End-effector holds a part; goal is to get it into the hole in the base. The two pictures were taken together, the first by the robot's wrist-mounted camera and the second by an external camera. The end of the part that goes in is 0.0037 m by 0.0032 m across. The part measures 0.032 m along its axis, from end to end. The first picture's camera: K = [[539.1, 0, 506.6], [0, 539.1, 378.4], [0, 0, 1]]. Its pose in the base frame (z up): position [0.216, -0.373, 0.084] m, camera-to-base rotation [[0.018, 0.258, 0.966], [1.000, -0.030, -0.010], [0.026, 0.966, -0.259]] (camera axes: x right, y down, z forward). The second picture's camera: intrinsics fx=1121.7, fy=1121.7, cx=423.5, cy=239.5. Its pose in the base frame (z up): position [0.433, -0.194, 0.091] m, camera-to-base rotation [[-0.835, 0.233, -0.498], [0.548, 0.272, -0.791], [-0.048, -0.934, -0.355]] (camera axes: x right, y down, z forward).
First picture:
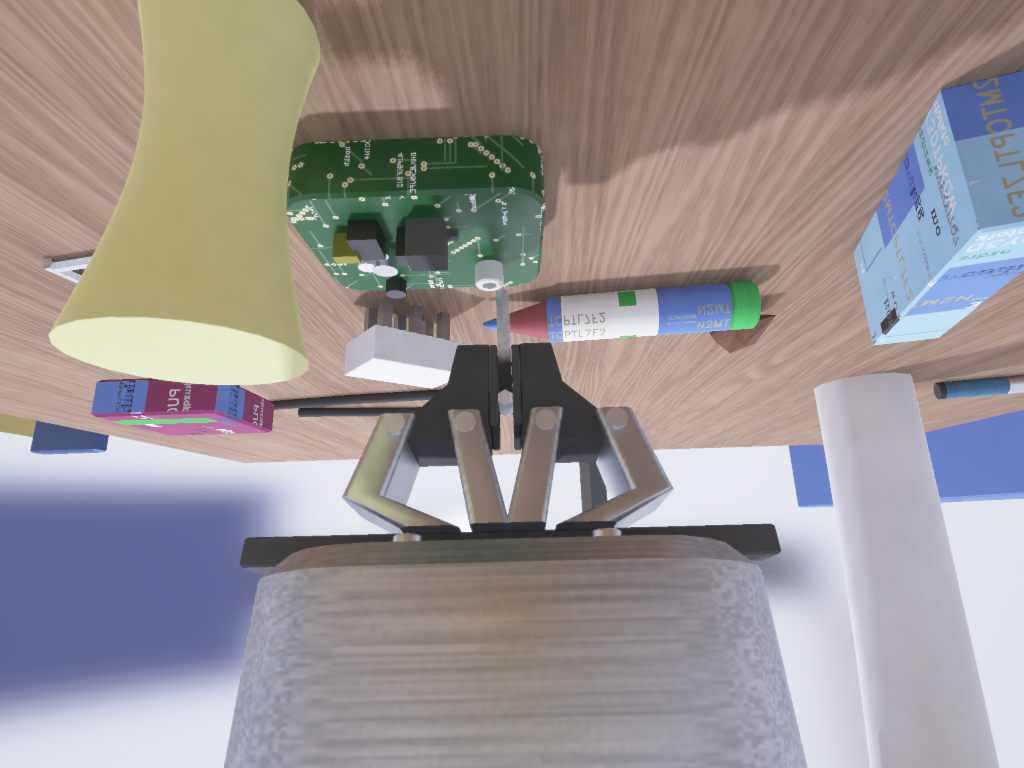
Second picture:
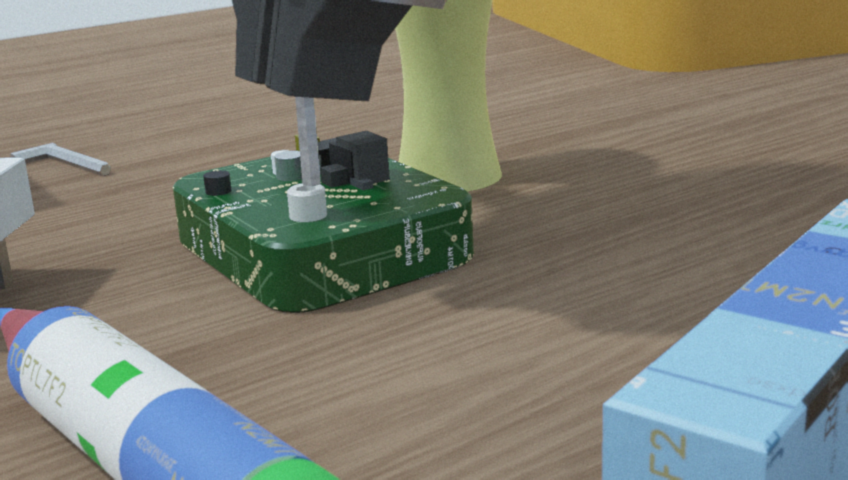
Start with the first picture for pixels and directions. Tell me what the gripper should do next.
Move the part 3.2 mm left. Then push it straight in.
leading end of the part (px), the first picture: [502, 291]
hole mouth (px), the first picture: [489, 285]
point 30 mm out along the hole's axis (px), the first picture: [491, 399]
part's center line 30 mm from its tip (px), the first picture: [506, 406]
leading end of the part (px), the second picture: [311, 184]
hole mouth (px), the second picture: [305, 188]
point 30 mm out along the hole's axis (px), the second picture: [291, 30]
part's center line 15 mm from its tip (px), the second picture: [305, 105]
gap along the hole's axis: 1.7 mm
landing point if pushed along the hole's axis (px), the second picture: [312, 192]
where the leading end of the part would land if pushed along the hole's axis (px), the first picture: [502, 285]
